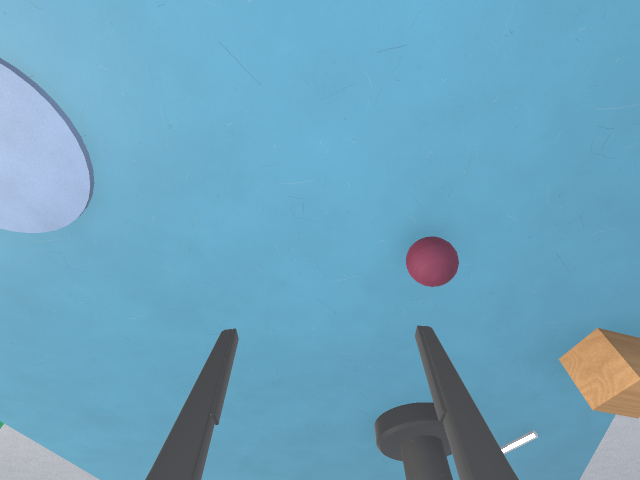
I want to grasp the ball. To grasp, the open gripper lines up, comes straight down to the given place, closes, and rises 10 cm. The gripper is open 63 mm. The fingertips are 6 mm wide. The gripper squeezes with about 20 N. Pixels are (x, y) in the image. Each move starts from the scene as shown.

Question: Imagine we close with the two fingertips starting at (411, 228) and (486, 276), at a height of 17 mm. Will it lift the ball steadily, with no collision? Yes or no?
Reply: No

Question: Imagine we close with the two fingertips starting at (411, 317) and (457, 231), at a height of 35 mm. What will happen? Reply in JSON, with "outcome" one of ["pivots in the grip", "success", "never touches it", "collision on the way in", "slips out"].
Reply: {"outcome": "never touches it"}

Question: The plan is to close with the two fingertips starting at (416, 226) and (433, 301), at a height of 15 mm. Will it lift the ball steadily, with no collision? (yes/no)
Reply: yes
